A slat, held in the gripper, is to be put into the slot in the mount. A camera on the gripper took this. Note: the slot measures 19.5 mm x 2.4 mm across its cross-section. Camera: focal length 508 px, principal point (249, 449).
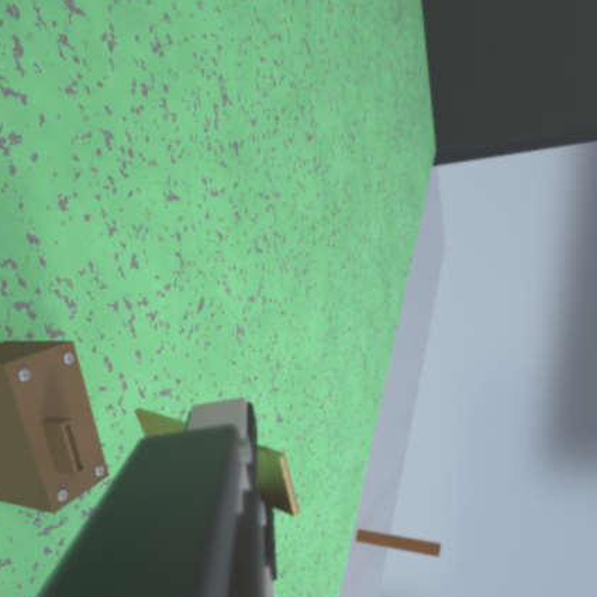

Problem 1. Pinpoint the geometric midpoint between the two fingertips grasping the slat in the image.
(233, 460)
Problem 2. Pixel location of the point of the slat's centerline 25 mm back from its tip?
(193, 450)
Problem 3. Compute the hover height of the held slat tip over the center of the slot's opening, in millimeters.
38
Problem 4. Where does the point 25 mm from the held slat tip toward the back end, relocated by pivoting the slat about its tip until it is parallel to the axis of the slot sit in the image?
(209, 440)
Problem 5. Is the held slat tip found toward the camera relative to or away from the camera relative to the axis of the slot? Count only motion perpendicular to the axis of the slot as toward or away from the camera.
toward
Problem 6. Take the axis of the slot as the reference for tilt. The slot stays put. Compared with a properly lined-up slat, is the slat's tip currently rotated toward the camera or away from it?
The tip is rotated 15.0° away from the camera.
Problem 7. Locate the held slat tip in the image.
(146, 433)
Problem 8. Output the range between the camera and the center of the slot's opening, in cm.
20.3 cm
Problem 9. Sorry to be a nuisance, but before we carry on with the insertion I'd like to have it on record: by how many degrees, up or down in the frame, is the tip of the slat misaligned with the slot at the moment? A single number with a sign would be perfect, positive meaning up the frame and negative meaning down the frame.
+8.8°
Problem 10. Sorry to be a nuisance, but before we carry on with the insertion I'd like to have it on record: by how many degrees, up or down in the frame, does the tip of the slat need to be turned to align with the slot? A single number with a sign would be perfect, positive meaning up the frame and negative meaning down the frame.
-8.8°
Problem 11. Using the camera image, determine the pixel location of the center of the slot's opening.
(74, 447)
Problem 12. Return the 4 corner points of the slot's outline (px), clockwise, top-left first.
(64, 425), (69, 422), (83, 469), (78, 472)
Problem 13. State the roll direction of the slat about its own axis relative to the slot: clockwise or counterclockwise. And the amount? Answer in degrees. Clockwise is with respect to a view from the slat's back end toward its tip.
10.4° counterclockwise
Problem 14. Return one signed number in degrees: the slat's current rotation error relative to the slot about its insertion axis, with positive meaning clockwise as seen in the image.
-10.4
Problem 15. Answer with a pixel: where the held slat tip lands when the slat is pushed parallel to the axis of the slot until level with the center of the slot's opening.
(66, 424)
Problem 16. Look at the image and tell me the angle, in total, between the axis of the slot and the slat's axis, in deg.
17.3
